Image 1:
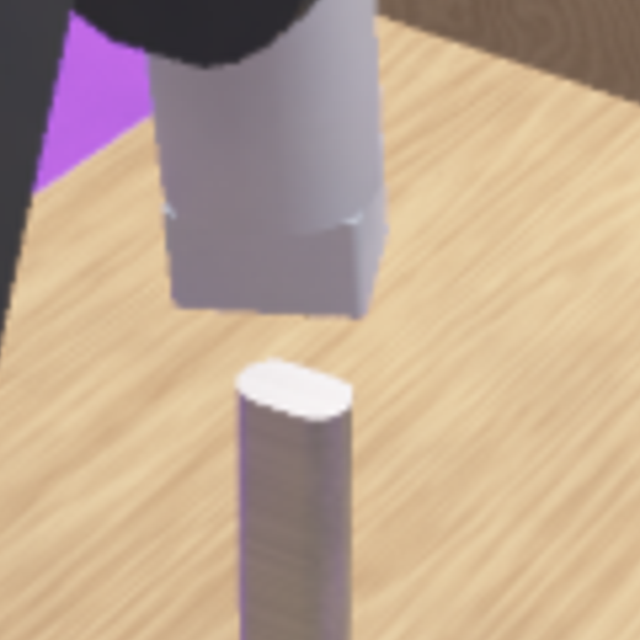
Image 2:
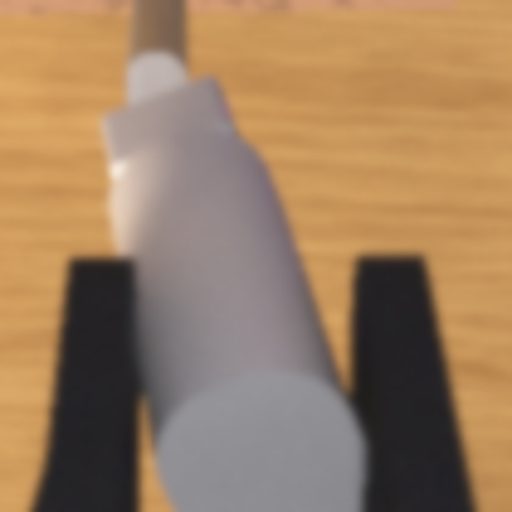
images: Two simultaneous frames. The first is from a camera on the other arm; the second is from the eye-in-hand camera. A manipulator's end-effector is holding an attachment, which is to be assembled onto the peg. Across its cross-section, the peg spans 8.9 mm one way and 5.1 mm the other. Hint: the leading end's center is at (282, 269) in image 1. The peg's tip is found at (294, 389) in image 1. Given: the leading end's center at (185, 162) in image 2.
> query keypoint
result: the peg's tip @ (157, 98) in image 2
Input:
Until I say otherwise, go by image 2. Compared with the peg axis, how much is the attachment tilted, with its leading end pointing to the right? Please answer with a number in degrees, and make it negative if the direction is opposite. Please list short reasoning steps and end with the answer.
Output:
Leading end at (185, 162)
30 mm back along its center line: (240, 374)
If it were straight, that would be at (184, 376)
The difference has a component of 56.3 px to the right
At about 14.62 px/mm, that's 56.3 / 14.62 = 3.9 mm
Its rear end leans asin(3.9 / 30) = 7° that way, so its leading end points to the left
Final answer: -7

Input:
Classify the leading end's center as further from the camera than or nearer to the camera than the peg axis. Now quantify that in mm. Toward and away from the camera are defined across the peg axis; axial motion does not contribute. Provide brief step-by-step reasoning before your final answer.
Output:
Image 2: leading end at (185, 162), peg at (157, 98)
Image 1: leading end at (282, 269), peg at (294, 389)
Let g be the gap along the axis, d the offset away from image 2's camera, and s the offset to the right in image 2
s ≈ 2.4 mm
In image 2 it looks 5.0 mm out along the axis: 0.46 g + 0.89 d - 0.01 s = 5.0
In image 1 it looks 8.2 mm out along the axis: 0.81 g + 0.32 d - 0.5 s = 8.2
Solving: g = 11.8 mm, d = -0.4 mm
Final answer: nearer, 0.4 mm

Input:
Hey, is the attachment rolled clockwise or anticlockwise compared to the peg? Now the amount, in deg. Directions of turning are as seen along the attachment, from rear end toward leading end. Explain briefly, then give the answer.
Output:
Across its leading end, its midline runs from (128, 183) to (242, 140)
Matched to the peg, that would run from (124, 166) to (245, 157)
So it's rolled about 19° anticlockwise
Final answer: anticlockwise, 19 degrees

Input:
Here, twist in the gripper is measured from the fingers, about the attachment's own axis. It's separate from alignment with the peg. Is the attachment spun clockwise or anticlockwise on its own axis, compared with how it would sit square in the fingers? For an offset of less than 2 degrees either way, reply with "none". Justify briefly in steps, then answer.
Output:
Across its leading end, its midline runs from (128, 183) to (242, 140)
Square in the fingers, that would run from (124, 166) to (245, 157)
So it's rolled about 19° anticlockwise
Final answer: anticlockwise
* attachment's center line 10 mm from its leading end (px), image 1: (272, 156)
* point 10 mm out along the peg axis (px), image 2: (155, 155)
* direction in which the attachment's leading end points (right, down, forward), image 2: [-0.15, -0.56, 0.82]
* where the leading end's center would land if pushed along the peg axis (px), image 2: (185, 94)
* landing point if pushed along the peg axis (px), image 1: (282, 409)

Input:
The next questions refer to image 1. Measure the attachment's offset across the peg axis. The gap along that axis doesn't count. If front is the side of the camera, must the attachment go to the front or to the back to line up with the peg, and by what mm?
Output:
To the back, 2.3 mm.

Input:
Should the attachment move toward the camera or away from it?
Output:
away

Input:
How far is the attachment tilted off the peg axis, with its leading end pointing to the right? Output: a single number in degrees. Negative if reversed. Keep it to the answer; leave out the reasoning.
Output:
4

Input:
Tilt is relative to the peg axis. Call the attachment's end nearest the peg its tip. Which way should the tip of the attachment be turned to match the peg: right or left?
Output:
Left
